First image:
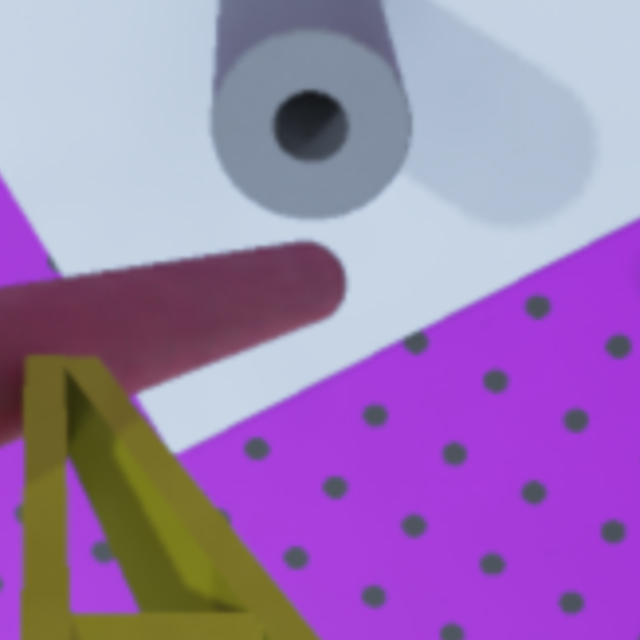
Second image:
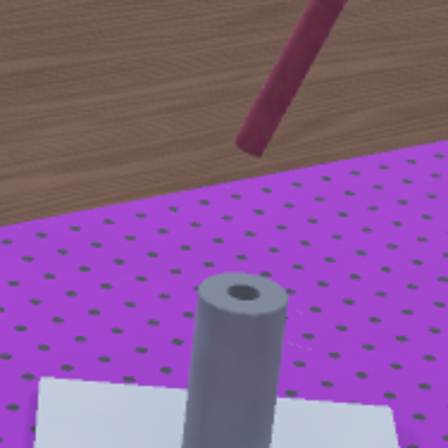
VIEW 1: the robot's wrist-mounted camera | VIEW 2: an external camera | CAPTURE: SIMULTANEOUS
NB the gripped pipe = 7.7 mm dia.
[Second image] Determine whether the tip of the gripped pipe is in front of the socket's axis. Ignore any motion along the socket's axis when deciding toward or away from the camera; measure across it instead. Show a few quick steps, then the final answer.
The second image: tip at (247, 147), socket at (243, 292)
The first image: tip at (305, 282), socket at (310, 126)
Let g be the gap along the axis, d the offset away from the second image's camera, and s the offset to the right in the second image
s ≈ -2.9 mm
In the second image it looks 33.9 mm out along the axis: 0.9 g + 0.44 d = 33.9
In the first image it looks -1.8 mm across the axis (right is positive): -0.95 d - 0.33 s = -1.8
Solving: g = 36.2 mm, d = 2.9 mm
=> no
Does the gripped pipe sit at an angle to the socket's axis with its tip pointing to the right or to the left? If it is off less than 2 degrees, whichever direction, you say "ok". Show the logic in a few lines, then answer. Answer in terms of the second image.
Tip at (247, 147)
30 mm back along its center line: (306, 41)
If it were straight, that would be at (261, 29)
The difference has a component of 46.3 px to the right
At about 4.31 px/mm, that's 46.3 / 4.31 = 10.7 mm
Its rear end leans asin(10.7 / 30) = 21° that way, so its tip points to the left
=> left
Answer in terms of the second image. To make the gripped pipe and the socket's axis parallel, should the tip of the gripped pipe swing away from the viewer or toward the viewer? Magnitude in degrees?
away, 3 degrees
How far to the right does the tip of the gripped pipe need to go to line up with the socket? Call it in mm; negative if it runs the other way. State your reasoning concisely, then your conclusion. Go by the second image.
Tip at (247, 147), socket at (243, 292)
Gap along the axis ≈ 36.4 mm
Pushed straight in, it lands at (232, 285)
Its miss has a component of 12.2 px to the left
Scale that way ≈ 4.16 px/mm
Offset = 12.2 / 4.16 = 2.9 mm
=> 2.9
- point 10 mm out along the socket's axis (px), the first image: (313, 154)
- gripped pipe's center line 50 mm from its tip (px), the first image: (183, 314)
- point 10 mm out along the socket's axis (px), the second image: (247, 254)
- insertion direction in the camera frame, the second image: [-0.08, 0.94, 0.32]
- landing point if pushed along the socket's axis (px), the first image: (296, 160)
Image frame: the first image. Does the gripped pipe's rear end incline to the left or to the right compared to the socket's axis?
left
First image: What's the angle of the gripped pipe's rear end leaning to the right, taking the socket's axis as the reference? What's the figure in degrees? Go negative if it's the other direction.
-10
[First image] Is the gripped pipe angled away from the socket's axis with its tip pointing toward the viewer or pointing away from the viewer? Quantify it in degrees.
away, 19 degrees
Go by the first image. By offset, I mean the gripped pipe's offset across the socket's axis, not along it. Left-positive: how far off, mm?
1.8 mm
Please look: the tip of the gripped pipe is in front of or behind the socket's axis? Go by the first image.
behind
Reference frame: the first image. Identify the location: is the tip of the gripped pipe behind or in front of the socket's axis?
behind
